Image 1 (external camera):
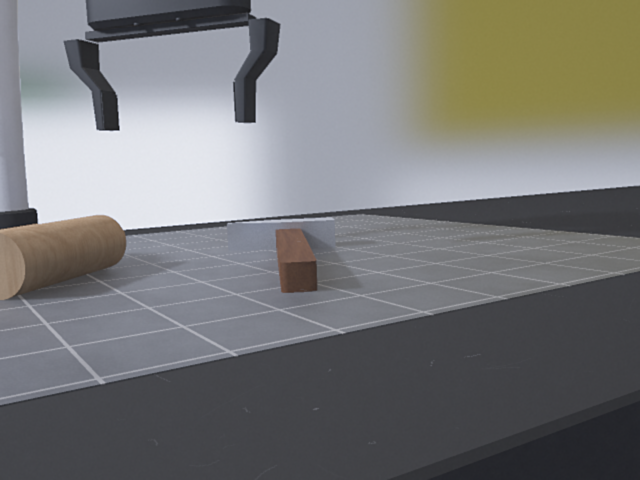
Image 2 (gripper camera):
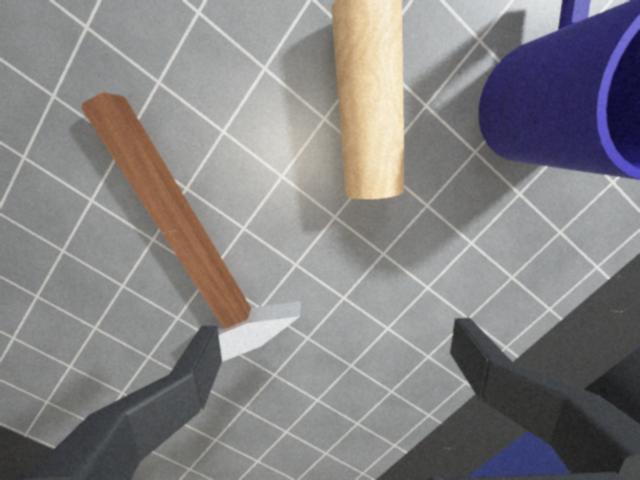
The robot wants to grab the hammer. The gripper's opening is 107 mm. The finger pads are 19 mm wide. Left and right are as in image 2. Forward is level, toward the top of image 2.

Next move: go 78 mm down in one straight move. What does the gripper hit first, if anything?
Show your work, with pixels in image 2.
Path of the gripper's tip: [337, 339] to [327, 269]
Height above the table: 96 mm to 18 mm
Nothing is in the way.
Answer: Nothing
